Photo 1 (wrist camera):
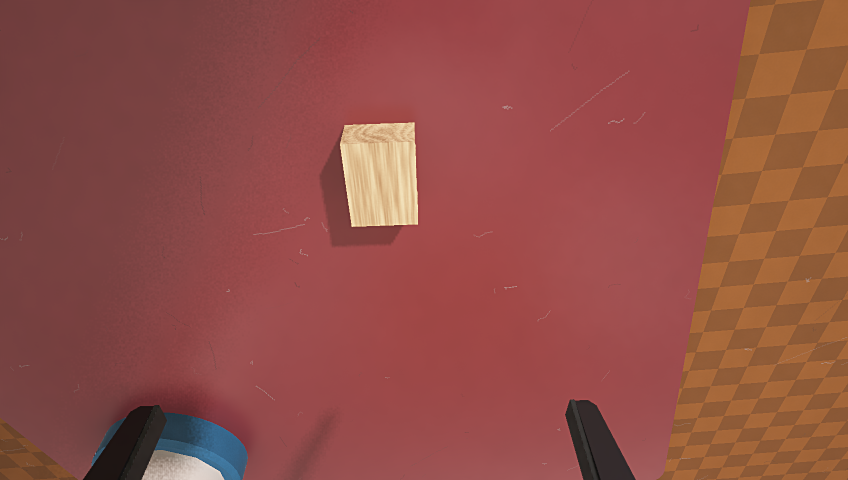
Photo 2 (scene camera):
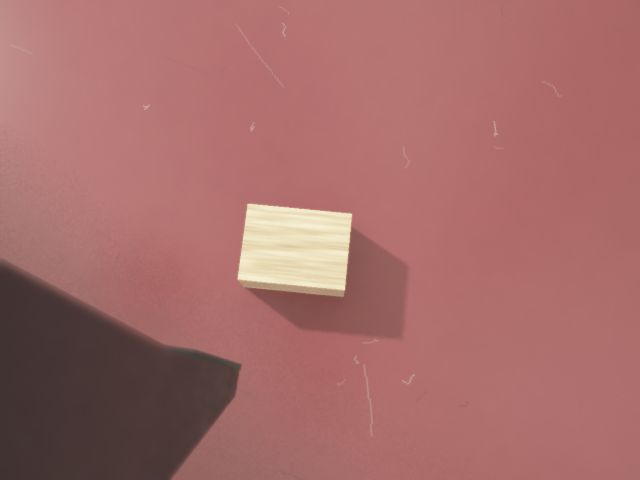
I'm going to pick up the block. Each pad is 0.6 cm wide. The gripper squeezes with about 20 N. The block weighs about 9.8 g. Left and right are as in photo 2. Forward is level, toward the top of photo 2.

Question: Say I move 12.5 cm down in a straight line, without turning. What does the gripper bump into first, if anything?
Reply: The table
